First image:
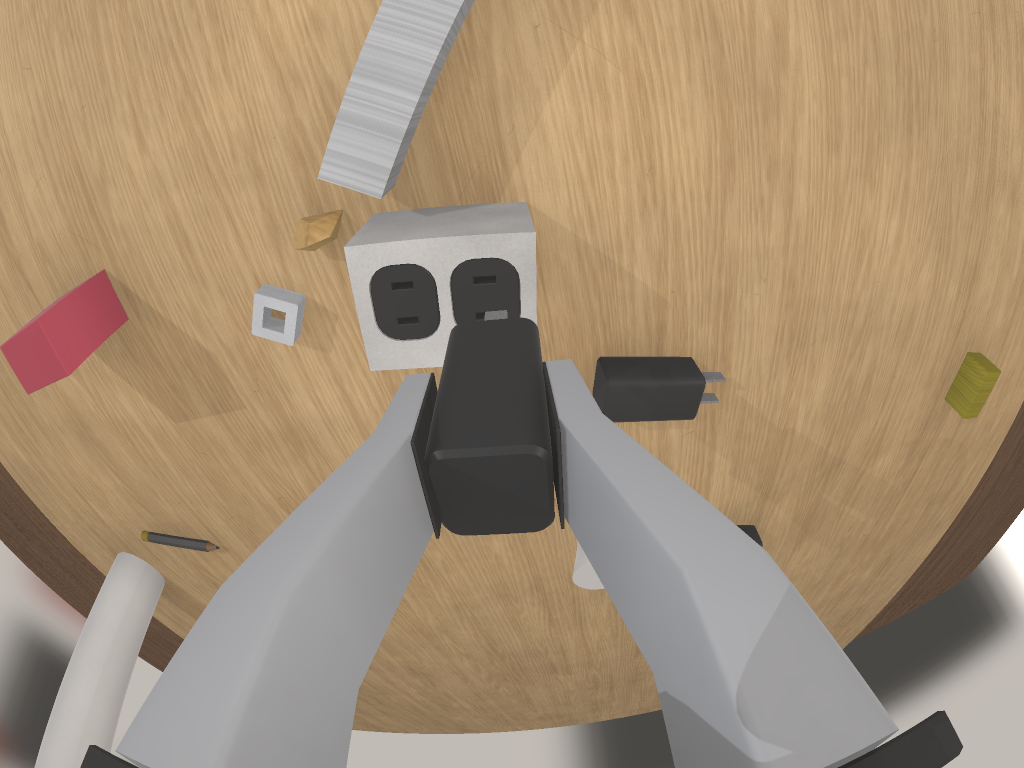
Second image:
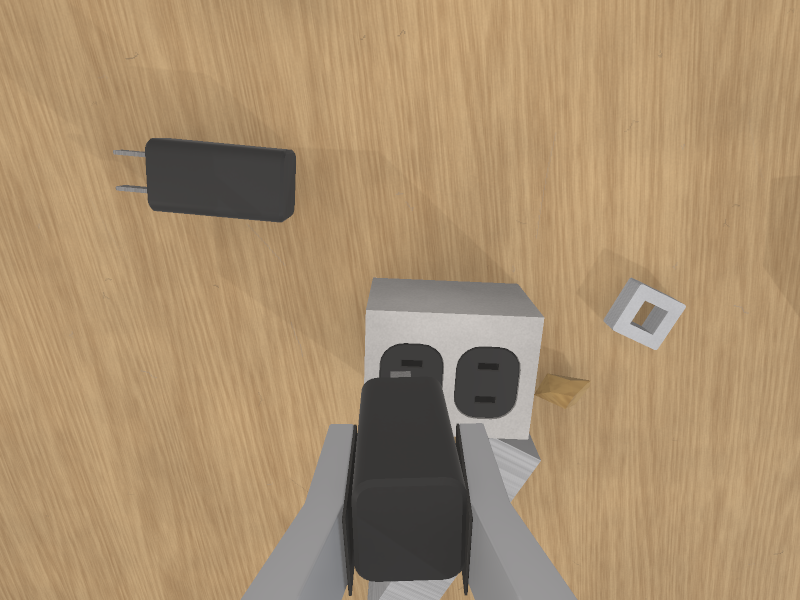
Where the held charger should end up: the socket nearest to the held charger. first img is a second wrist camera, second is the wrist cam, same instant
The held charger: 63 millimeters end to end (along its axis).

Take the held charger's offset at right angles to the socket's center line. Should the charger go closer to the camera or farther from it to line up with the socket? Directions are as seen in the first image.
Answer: Closer
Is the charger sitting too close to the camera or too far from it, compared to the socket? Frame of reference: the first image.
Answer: Too far
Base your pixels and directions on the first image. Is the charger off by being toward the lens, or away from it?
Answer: Away from the lens, 3.5 mm.
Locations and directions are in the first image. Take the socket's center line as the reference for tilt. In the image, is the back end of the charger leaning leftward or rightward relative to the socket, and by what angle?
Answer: Leftward, 2°
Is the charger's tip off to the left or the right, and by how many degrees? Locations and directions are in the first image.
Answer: The right, 2°
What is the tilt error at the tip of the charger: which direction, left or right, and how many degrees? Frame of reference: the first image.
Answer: Right, 2°
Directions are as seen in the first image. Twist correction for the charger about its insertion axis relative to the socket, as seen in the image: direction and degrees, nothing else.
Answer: clockwise 3°
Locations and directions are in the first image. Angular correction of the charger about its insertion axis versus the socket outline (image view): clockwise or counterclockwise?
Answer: clockwise
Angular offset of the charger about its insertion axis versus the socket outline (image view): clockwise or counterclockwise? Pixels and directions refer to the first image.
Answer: counterclockwise
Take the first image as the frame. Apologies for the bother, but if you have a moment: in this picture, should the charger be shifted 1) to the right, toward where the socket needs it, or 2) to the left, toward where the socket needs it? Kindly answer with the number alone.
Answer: 2
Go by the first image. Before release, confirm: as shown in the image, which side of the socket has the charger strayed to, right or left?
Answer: Right
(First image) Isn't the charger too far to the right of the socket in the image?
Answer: Yes
